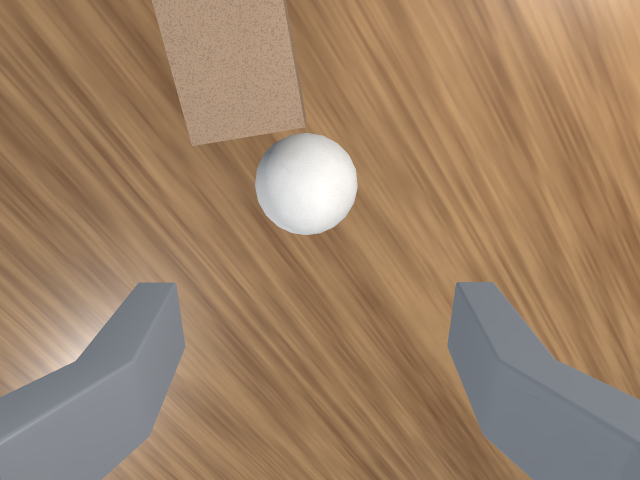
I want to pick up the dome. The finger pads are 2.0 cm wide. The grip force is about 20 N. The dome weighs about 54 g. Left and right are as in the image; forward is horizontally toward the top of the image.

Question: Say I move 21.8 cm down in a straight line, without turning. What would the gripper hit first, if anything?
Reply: The sponge
